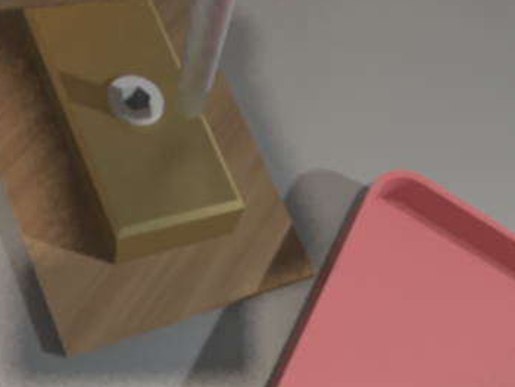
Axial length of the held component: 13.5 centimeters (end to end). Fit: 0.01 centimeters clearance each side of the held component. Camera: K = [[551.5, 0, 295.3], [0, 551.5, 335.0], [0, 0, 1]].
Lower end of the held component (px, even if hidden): [189, 107]
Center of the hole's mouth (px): [136, 98]
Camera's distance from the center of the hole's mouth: 15.0 cm
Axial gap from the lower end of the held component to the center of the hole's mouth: 0.007 m
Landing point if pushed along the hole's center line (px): [184, 126]
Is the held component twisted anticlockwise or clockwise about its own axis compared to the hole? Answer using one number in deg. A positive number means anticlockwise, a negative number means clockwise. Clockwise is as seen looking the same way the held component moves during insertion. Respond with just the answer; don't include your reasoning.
-1
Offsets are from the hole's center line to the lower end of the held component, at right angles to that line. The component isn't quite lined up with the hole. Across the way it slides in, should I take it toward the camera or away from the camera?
away
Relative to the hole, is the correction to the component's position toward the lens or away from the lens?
Away from the lens
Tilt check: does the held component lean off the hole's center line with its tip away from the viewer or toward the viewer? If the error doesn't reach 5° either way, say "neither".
Away
